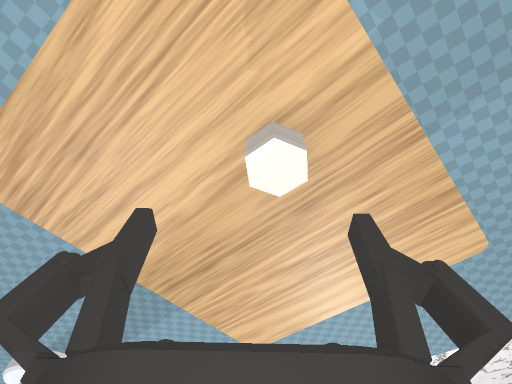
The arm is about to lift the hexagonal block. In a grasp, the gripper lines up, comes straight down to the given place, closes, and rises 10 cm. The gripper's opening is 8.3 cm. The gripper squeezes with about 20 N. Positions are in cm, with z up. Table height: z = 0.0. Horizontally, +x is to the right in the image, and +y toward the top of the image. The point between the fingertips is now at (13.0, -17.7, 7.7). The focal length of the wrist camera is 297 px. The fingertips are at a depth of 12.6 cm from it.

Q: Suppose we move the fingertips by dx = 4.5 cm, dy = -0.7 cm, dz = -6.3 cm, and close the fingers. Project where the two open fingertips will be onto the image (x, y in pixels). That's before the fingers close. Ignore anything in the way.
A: (260, 160) and (396, 163)

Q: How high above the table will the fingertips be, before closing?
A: 1.3 cm

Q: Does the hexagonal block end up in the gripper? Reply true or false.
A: false
